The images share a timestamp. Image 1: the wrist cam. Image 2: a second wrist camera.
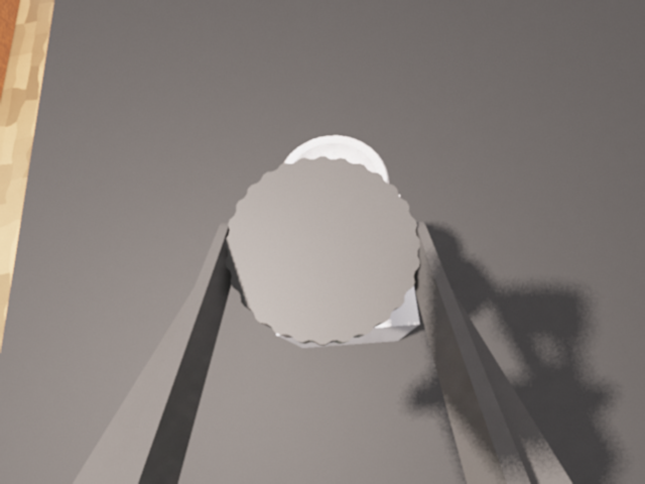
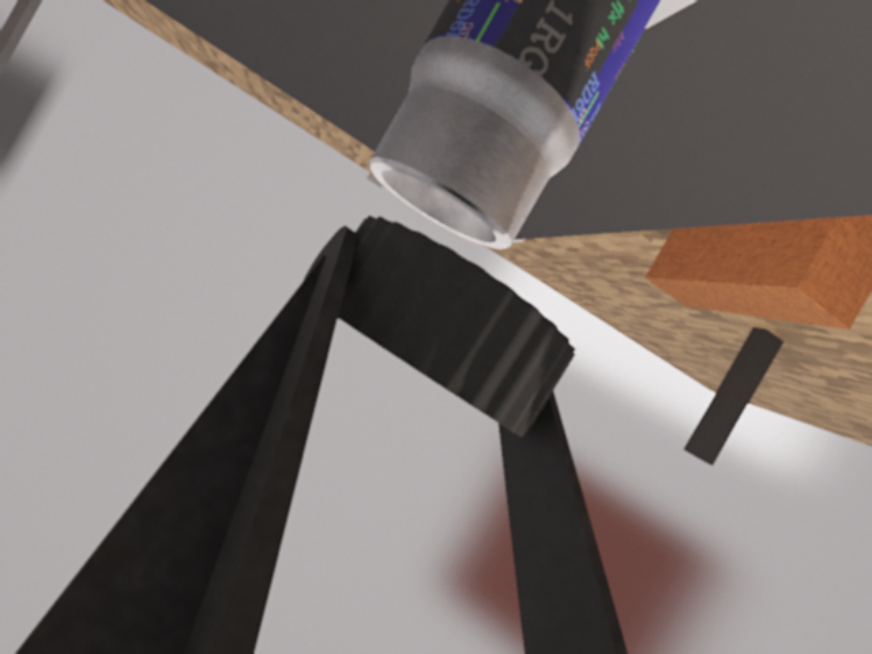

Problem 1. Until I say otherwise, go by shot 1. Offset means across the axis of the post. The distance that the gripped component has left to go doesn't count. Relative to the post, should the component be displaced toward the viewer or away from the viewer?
Away from the viewer

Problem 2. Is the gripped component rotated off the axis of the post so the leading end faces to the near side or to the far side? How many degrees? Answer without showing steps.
4° to the far side

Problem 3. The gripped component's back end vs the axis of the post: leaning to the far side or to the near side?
Near side

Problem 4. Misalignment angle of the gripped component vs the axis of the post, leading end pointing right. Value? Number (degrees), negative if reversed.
-5

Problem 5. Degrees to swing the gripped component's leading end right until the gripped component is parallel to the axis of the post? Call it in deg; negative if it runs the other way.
5
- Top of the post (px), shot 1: (331, 182)
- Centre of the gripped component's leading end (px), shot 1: (322, 260)
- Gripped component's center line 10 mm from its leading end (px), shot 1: (322, 251)
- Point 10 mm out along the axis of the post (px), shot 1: (330, 167)
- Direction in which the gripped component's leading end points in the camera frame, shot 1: [-0.01, 0.29, 0.96]
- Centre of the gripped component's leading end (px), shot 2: (467, 290)
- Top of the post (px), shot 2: (438, 208)
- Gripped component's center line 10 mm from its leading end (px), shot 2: (438, 334)
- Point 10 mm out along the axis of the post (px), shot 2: (418, 243)
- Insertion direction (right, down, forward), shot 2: [0.50, -0.87, 0.00]
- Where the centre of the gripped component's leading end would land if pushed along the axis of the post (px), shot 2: (511, 212)
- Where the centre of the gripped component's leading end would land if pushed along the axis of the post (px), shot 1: (326, 275)

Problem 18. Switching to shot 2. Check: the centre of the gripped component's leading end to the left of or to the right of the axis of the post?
Right

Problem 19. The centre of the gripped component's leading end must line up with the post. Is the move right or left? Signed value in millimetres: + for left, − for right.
14.0
